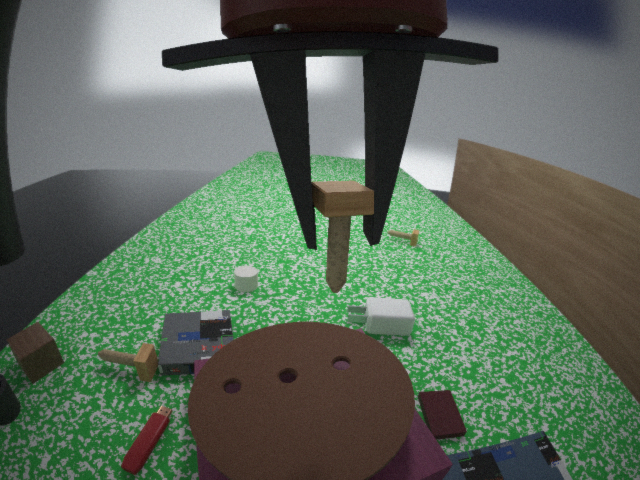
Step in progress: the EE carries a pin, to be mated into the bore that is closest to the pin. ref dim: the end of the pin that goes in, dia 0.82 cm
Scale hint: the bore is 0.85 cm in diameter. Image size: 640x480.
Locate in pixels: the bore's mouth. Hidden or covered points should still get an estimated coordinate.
x=341, y=362
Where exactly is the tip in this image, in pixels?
x=335, y=291
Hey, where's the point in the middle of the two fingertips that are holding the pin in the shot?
x=341, y=240
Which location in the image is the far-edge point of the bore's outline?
x=341, y=357
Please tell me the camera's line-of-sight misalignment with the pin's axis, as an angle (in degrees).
59
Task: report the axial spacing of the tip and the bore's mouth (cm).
4.50
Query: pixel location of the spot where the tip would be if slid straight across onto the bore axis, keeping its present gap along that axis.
x=342, y=286
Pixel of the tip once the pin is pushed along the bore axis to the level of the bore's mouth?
x=335, y=367
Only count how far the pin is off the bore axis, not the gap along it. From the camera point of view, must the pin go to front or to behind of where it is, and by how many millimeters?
To behind, 3.4 mm
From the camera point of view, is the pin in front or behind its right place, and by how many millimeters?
In front, 3.4 mm
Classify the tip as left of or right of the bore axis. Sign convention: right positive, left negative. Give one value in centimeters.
-0.29
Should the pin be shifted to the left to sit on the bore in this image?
No
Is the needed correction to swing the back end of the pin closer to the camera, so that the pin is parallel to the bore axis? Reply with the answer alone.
yes
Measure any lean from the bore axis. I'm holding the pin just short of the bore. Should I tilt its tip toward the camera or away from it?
Away from the camera.
